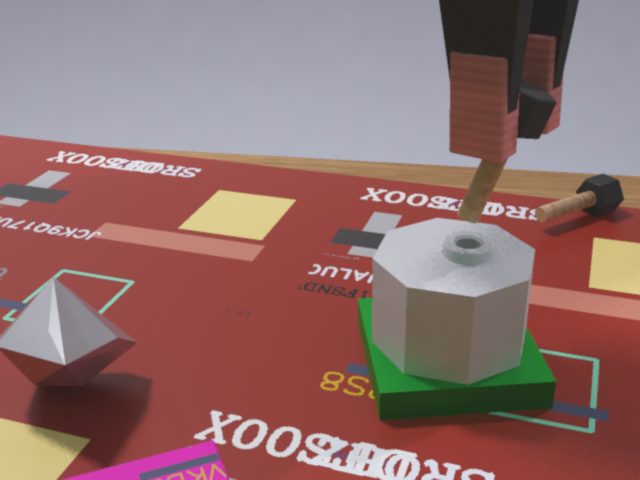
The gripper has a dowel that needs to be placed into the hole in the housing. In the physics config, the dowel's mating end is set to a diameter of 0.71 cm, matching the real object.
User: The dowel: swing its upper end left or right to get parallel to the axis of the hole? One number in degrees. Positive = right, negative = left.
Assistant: -19
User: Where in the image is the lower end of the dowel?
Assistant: x=467, y=217
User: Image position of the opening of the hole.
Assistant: x=468, y=241
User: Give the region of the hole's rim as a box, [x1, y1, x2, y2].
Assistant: [455, 236, 480, 247]
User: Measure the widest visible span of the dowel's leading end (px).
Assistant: 23 px
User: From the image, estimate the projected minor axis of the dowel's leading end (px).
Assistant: 8 px
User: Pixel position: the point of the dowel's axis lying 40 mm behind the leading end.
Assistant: x=521, y=101
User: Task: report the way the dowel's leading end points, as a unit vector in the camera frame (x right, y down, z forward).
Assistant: [-0.32, 0.84, 0.44]
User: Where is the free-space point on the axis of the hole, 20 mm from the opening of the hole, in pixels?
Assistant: x=472, y=184
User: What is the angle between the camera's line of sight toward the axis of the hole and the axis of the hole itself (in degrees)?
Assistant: 62°
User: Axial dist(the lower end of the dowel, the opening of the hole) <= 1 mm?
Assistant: no
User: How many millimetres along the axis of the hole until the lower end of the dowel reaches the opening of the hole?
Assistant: 8.4 mm
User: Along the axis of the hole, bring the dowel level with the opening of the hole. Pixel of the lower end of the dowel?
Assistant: x=465, y=240
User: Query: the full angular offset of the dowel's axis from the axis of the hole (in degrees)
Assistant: 20°
